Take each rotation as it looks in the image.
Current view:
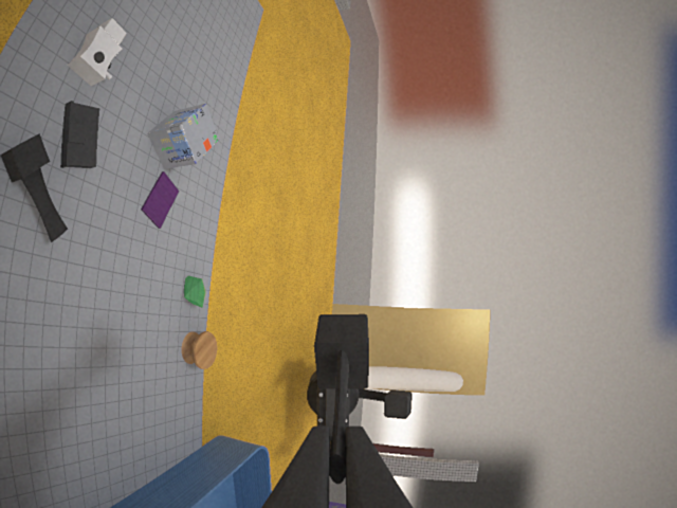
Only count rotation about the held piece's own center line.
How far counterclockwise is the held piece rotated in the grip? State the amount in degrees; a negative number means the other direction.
2
